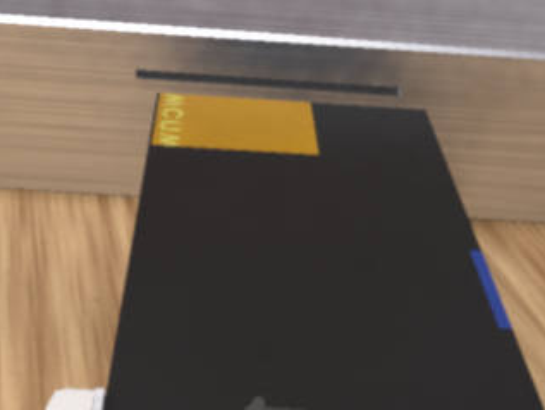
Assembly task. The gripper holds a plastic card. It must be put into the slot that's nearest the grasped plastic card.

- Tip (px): (291, 102)
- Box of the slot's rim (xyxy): [137, 69, 400, 96]
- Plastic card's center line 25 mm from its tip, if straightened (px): (300, 180)
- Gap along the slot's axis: 6.3 mm
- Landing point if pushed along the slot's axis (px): (289, 86)
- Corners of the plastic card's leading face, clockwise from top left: (164, 92), (418, 108), (417, 112), (163, 96)
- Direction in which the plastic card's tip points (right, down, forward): [0.01, -0.41, 0.91]
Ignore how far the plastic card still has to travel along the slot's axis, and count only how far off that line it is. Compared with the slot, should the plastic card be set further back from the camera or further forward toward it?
Further forward
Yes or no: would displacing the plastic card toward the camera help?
Yes
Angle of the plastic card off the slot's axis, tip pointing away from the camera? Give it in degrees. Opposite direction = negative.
0
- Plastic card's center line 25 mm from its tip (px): (300, 180)
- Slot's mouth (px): (269, 83)
